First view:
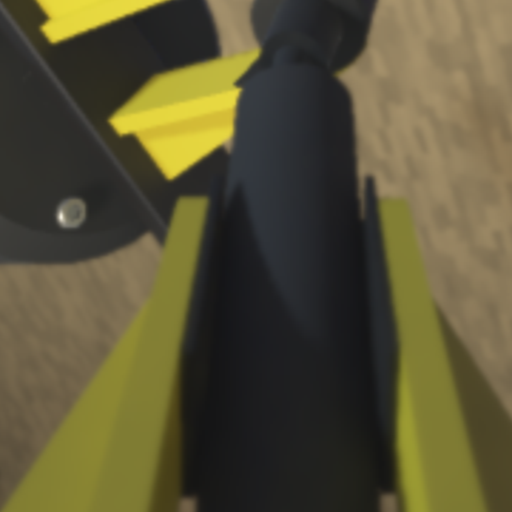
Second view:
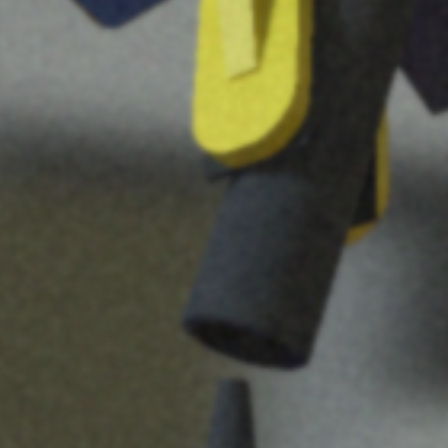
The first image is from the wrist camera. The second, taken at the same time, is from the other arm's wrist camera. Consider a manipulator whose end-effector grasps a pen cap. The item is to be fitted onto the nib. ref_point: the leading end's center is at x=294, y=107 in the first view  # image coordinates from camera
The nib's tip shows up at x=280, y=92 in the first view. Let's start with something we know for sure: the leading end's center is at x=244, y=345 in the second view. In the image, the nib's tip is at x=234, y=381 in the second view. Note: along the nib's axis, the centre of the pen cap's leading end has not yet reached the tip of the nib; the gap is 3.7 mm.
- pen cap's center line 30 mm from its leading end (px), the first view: x=290, y=407
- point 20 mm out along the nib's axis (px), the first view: x=228, y=217
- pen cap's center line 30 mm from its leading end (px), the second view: x=334, y=66
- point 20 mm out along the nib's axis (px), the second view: x=243, y=165
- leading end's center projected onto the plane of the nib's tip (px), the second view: x=242, y=387
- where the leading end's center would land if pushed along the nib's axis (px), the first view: x=302, y=88
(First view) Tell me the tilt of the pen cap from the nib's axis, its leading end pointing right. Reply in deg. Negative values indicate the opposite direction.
-13.9
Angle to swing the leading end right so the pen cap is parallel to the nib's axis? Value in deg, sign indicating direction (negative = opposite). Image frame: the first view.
13.9
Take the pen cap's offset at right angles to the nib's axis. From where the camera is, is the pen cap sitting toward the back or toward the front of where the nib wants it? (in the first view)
front
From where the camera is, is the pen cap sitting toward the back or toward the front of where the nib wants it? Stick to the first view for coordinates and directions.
front
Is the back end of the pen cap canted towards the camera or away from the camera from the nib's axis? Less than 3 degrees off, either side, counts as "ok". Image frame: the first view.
away
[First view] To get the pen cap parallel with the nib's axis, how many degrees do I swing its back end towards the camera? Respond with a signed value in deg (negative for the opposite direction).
6.9
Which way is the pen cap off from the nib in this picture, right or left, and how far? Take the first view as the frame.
Right, 2.0 mm
